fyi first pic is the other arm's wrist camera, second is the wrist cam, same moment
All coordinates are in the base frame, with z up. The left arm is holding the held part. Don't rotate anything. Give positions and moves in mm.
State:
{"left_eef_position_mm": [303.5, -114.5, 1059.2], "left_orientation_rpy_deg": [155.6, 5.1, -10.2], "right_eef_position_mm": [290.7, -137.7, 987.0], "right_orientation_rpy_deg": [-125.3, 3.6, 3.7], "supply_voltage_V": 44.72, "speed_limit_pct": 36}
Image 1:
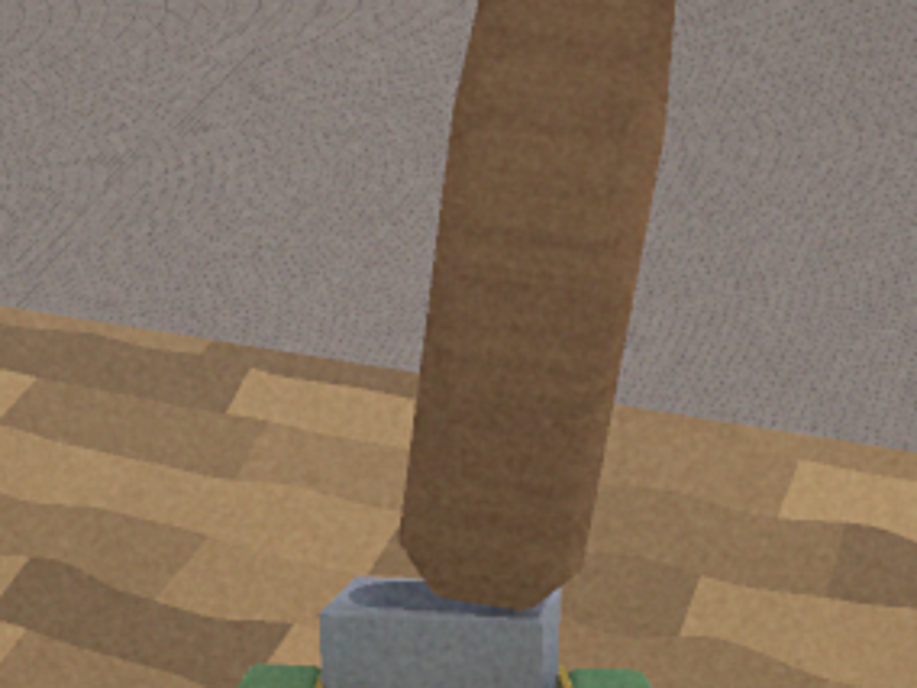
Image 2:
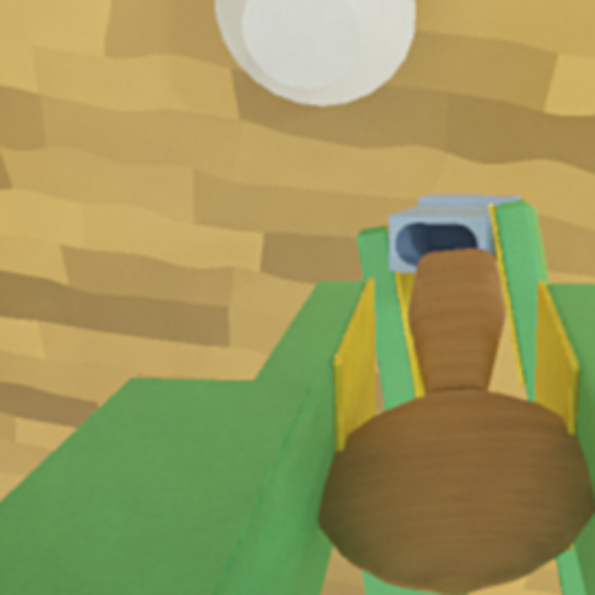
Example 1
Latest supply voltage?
44.72 V
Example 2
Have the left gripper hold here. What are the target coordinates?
[303.5, -114.5, 1059.2]
